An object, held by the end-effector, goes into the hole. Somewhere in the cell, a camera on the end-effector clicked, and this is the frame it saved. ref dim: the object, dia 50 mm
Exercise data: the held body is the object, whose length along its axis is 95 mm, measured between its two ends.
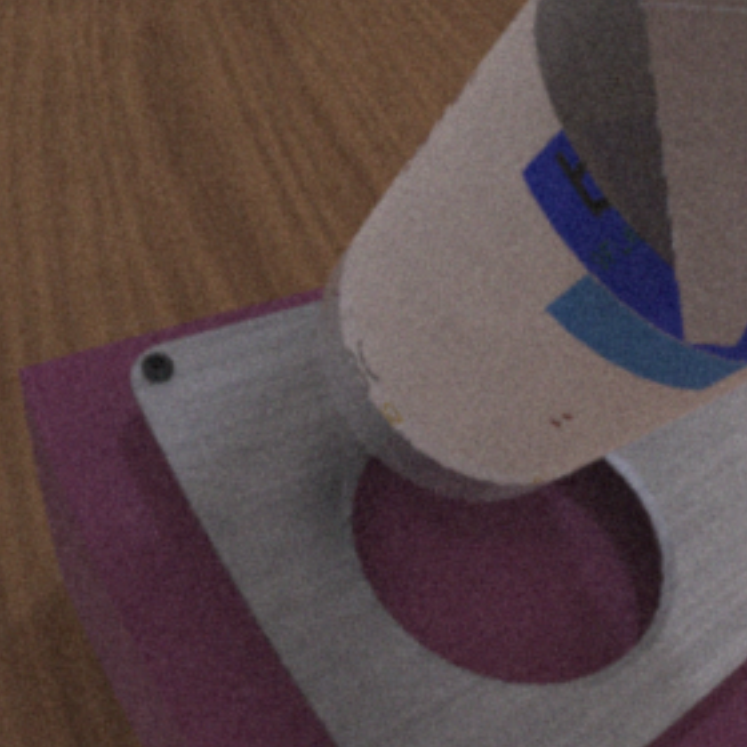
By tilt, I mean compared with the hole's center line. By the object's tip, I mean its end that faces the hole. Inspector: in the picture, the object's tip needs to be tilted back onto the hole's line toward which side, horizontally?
Right
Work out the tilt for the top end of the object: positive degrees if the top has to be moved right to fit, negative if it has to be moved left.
-17°
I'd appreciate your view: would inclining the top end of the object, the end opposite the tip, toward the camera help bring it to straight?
No
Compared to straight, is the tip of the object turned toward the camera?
No
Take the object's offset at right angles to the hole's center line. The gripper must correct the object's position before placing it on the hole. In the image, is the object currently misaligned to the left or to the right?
To the left
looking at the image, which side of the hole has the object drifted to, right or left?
left
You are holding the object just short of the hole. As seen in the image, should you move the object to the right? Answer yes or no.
Yes
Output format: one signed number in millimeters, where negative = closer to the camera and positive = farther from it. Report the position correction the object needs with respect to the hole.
-15.9
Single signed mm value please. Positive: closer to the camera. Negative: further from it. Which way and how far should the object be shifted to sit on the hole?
15.9
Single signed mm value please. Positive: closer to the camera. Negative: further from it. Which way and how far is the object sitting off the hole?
-15.9
